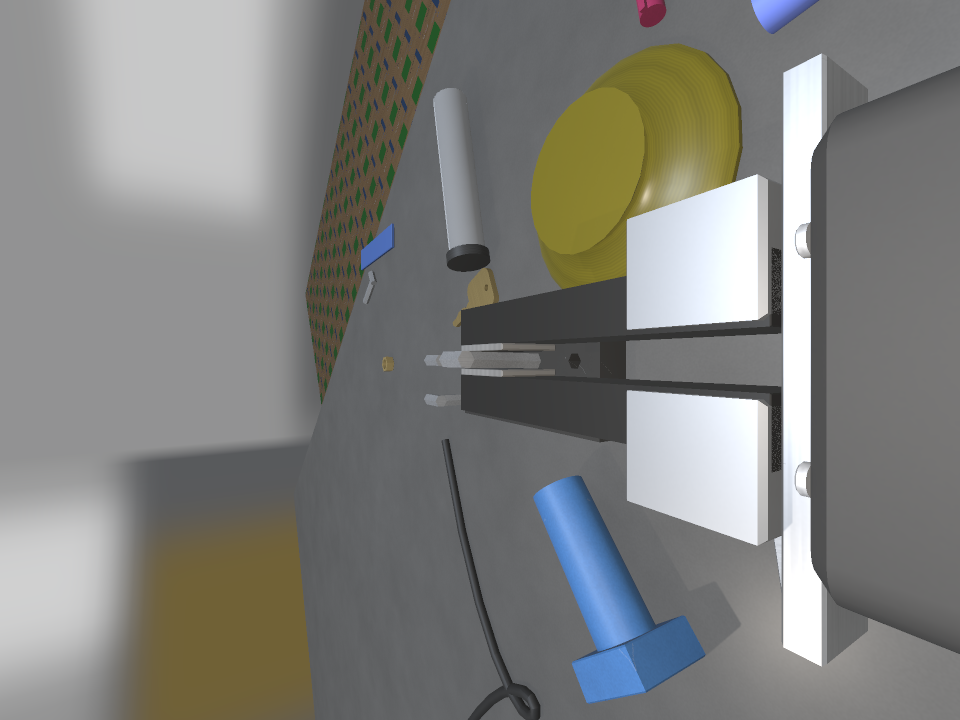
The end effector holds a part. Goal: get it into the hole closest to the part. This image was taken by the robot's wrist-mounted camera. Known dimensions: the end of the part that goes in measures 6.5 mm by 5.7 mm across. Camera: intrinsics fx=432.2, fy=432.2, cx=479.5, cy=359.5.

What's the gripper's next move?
It's lined up and straight, so guide it straight in.

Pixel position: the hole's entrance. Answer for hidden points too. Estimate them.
(574, 361)

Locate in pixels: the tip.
(536, 360)

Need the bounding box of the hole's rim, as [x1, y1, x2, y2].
[568, 353, 580, 368]

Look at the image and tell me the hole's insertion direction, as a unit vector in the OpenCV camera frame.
[0.85, 0.00, 0.52]

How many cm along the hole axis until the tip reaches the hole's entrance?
2.00 cm

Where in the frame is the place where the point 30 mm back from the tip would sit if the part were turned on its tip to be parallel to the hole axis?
(468, 361)

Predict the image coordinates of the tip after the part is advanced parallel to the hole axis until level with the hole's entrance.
(574, 360)
